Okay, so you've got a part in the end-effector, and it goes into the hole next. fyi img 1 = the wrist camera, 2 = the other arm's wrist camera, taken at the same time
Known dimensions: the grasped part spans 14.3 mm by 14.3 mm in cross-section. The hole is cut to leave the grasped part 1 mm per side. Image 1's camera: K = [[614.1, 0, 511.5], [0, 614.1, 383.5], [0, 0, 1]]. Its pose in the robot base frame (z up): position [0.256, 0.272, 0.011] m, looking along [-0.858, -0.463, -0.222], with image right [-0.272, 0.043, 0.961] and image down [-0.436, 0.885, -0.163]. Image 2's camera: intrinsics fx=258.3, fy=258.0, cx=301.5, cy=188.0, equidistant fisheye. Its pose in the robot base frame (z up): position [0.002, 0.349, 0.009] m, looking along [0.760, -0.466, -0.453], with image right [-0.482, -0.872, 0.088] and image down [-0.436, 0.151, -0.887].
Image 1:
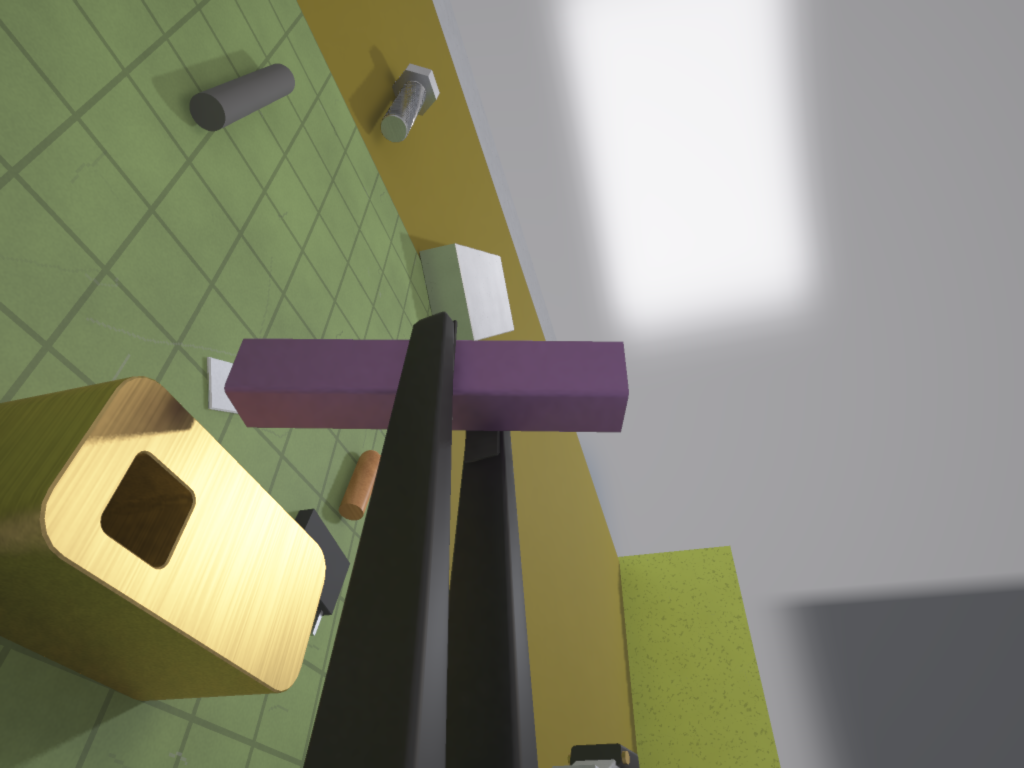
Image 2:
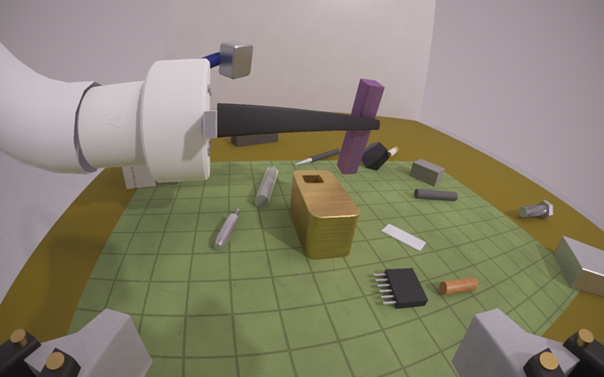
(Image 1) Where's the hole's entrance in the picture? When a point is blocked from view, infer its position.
[152, 509]
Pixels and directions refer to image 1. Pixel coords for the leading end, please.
[246, 383]
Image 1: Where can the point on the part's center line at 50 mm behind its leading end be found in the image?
[481, 385]
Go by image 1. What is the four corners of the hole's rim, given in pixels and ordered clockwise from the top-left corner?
[142, 447], [198, 496], [162, 572], [97, 525]
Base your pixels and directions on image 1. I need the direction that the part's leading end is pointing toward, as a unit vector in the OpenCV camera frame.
[-1.00, -0.01, 0.03]
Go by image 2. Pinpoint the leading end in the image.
[346, 168]
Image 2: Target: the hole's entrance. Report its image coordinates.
[312, 178]
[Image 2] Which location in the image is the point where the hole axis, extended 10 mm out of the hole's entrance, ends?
[314, 167]
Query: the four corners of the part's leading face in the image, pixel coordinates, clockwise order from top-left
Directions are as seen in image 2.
[336, 164], [350, 163], [357, 173], [342, 174]
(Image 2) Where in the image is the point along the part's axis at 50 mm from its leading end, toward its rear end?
[362, 117]
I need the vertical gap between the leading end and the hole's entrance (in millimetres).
8.8 mm
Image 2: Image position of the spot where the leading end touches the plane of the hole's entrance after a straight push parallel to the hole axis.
[345, 178]
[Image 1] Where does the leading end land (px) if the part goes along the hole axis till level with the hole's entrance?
[211, 389]
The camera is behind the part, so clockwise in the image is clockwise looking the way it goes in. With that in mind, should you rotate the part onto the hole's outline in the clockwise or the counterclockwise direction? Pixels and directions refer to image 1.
Rotate it in the clockwise direction.
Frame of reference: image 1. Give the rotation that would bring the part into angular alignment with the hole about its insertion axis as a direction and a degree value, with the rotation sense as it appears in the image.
clockwise 5.9 deg
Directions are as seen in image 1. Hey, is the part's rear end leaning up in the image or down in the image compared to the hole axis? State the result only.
Down
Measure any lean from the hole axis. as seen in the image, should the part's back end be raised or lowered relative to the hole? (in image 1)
it should be raised.
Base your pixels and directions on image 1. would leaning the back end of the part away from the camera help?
no
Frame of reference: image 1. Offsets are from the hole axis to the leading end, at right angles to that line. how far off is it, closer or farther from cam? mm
farther, 20.4 mm
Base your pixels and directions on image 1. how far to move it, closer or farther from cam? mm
closer, 20.4 mm
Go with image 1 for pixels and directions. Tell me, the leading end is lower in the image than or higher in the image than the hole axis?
Higher
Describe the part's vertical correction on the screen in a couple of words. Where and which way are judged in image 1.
Move it down
